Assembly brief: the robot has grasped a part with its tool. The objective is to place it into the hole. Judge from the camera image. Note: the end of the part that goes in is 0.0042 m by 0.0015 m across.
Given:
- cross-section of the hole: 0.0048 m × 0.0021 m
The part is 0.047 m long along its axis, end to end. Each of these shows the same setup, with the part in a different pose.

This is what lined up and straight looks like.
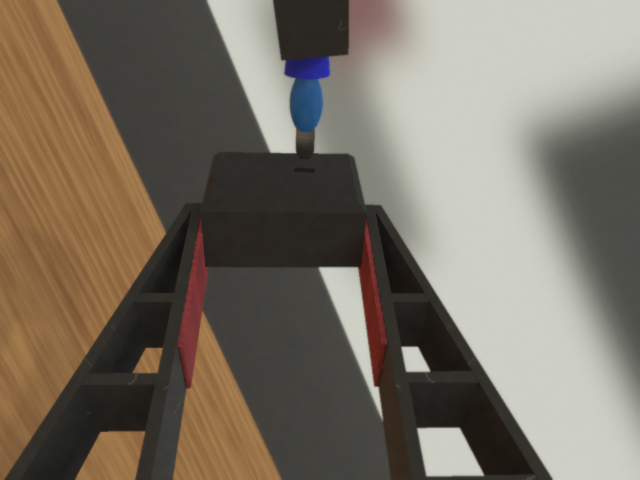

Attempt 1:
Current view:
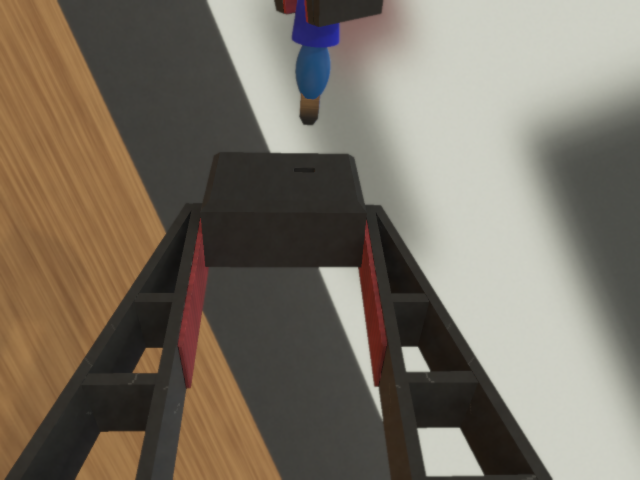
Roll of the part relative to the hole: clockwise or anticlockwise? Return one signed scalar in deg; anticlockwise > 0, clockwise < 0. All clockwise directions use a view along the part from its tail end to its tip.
-2
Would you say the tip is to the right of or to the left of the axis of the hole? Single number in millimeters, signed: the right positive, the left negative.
0.5
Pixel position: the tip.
x=308, y=124
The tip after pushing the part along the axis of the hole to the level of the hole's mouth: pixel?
x=306, y=167
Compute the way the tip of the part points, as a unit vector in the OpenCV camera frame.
[-0.08, 0.73, 0.68]

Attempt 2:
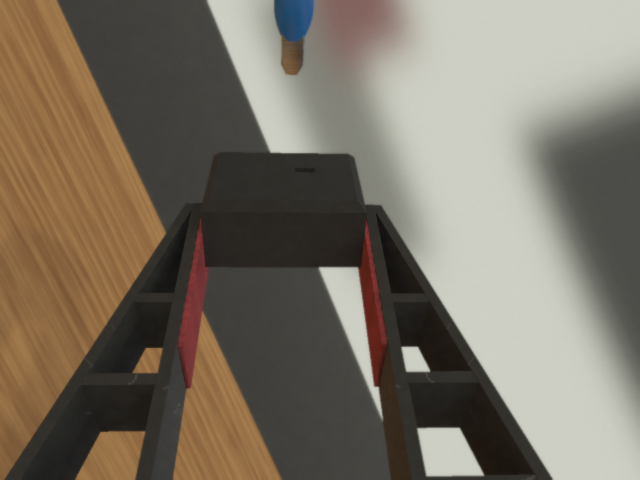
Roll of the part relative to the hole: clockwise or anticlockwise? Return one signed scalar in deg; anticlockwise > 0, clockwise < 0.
4
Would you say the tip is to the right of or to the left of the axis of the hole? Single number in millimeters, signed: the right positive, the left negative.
-3.0
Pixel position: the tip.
x=291, y=73
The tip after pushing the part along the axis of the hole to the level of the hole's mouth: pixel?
x=290, y=186
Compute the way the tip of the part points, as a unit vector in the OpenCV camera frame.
[-0.06, 0.75, 0.66]

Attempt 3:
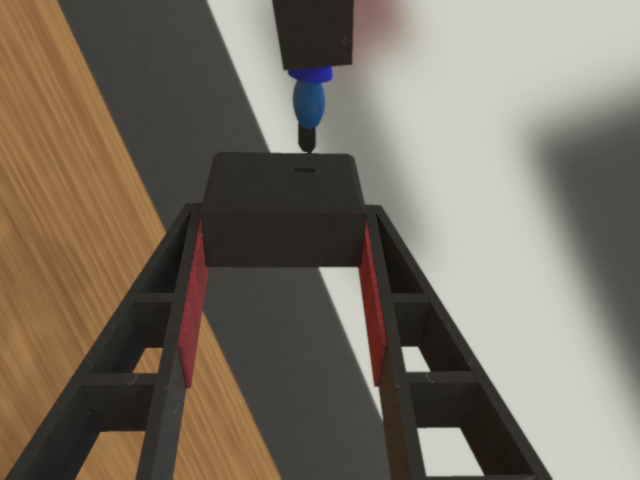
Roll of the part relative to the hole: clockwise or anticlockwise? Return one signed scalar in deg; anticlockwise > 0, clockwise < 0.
-22
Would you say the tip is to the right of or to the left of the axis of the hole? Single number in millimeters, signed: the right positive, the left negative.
0.5
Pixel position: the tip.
x=307, y=151
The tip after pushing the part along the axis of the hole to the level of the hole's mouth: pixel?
x=306, y=166
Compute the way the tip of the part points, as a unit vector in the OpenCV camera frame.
[-0.03, 0.71, 0.71]

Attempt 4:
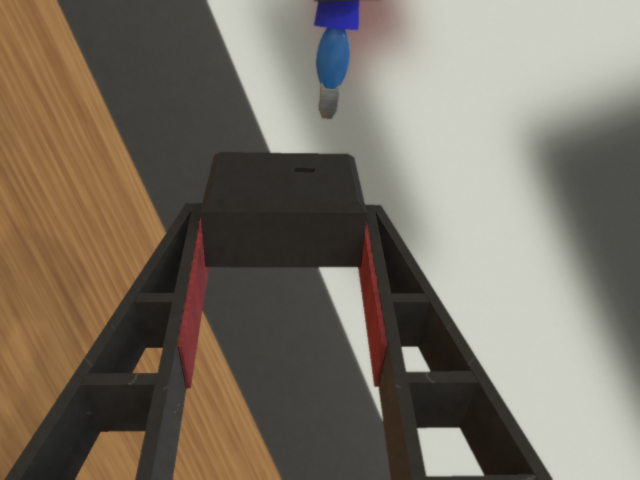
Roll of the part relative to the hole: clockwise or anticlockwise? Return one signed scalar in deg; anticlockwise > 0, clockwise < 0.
0
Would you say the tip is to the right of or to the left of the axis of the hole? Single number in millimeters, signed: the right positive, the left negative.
4.6
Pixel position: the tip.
x=326, y=118
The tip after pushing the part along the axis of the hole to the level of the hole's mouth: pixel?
x=324, y=162
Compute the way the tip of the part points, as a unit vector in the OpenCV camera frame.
[-0.09, 0.90, 0.42]

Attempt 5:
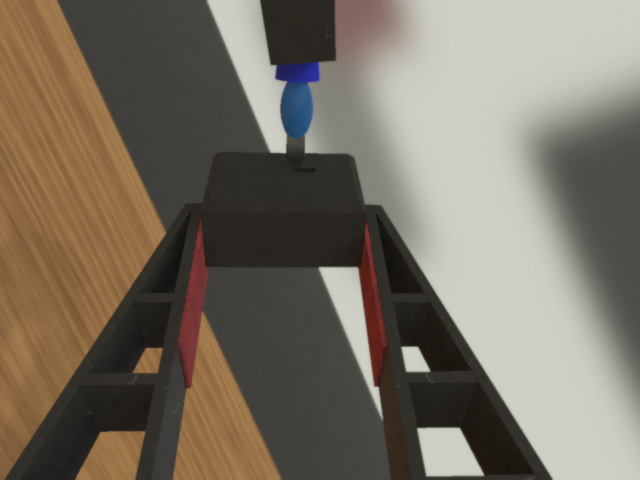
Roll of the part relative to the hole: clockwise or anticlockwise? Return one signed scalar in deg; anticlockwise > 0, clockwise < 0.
-2
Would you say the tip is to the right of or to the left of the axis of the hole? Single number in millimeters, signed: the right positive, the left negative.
-2.1
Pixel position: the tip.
x=295, y=165
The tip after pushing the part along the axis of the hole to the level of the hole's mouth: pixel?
x=295, y=169
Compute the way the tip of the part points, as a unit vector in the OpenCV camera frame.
[-0.04, 0.89, 0.45]

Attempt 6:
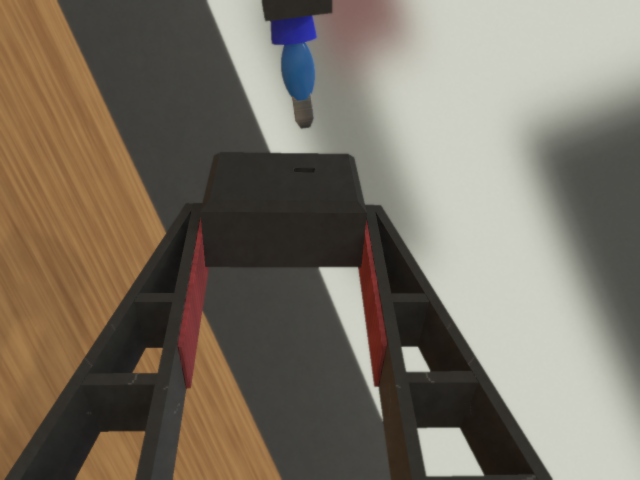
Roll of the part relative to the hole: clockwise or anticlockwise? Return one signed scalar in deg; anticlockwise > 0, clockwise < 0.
4
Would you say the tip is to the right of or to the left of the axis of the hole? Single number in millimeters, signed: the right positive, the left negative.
0.0
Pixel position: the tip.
x=305, y=127
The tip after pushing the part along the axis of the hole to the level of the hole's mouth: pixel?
x=304, y=163
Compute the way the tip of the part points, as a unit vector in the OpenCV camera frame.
[0.12, 0.83, 0.54]
